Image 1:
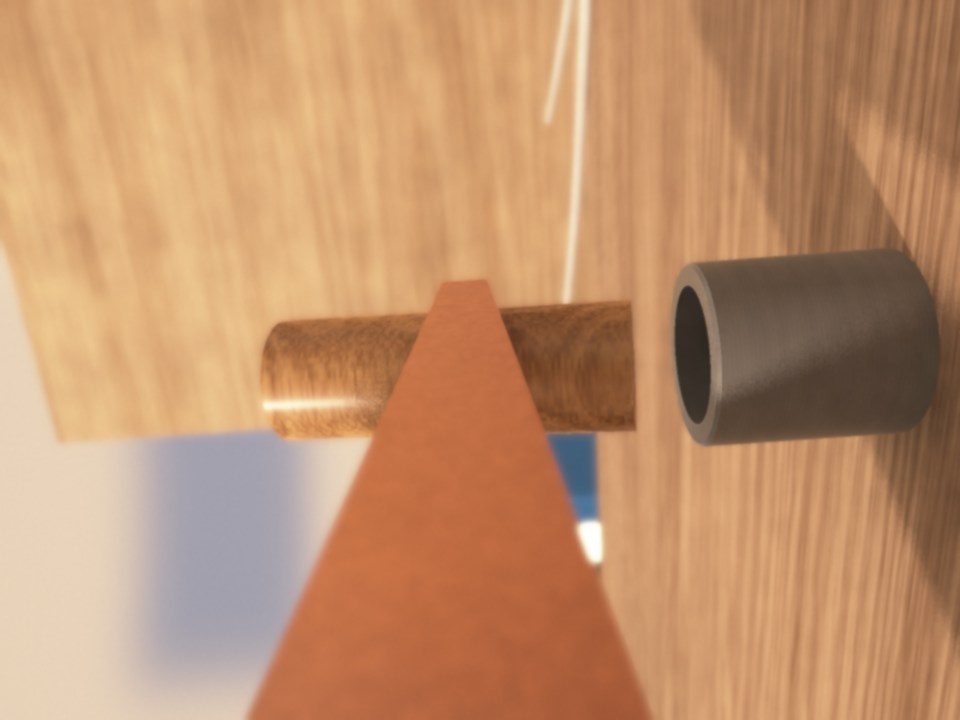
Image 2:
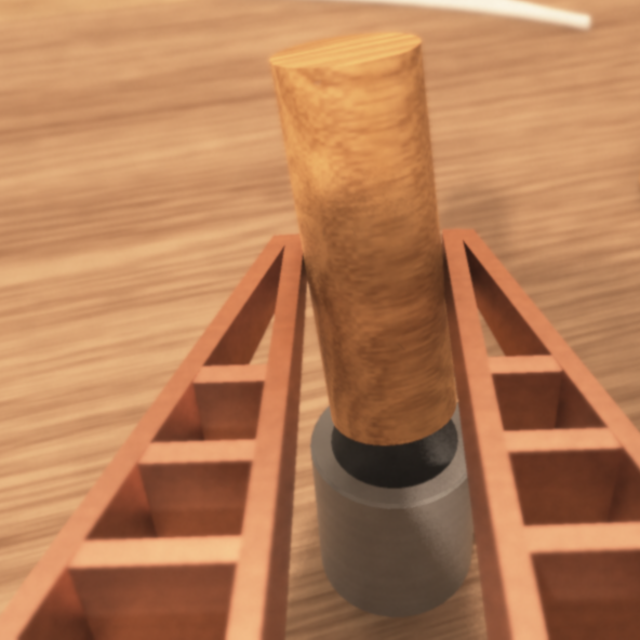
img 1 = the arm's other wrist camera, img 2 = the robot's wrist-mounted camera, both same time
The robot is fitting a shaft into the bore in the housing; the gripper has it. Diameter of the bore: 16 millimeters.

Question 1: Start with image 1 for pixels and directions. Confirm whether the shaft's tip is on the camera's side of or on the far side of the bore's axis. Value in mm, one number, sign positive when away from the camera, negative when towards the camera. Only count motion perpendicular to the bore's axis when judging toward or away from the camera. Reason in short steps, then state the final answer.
Image 1: tip at [633, 365], bore at [691, 354]
Image 2: tip at [393, 405], bore at [394, 437]
Let g be the gap along the axis, d the offset away from image 1's camera, and s the offset downward in image 1
s ≈ 0.7 mm
In image 1 it looks 6.5 mm out along the axis: 0.97 g + 0.24 d = 6.5
In image 2 it looks 0.0 mm across the axis (right is positive): -0.61 d - 0.79 s = 0.0
Solving: g = 6.9 mm, d = -0.9 mm
Final answer: -0.9

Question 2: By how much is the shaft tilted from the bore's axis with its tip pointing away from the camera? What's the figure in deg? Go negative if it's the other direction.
-12

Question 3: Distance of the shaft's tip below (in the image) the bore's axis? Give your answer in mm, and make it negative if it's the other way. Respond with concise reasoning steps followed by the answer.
Tip at [633, 365], bore at [691, 354]
Gap along the axis ≈ 6.9 mm
Pushed straight in, it lands at [693, 361]
Its miss has a component of 6.5 px down in the image
Scale that way ≈ 8.72 px/mm
Offset = 6.5 / 8.72 = 0.7 mm
Final answer: 0.7

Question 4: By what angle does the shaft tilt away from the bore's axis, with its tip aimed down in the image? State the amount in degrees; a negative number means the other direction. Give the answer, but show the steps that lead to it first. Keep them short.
Tip at [633, 365]
30 mm back along its center line: [384, 376]
If it were straight, that would be at [372, 384]
The difference has a component of 7.6 px up in the image
At about 8.41 px/mm, that's 7.6 / 8.41 = 0.9 mm
Its rear end leans asin(0.9 / 30) = 2° that way, so its tip points down in the image
Final answer: 2

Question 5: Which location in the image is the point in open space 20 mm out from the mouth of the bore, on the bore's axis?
[517, 367]

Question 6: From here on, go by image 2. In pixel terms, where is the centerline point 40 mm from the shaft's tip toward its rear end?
[348, 75]

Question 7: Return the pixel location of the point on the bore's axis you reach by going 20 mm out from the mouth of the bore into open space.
[392, 314]

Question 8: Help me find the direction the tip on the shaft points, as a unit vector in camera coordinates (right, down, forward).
[0.12, 0.90, 0.41]

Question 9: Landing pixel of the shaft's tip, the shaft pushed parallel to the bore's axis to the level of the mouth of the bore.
[394, 444]

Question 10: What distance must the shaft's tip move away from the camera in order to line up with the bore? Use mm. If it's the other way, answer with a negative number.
1.2
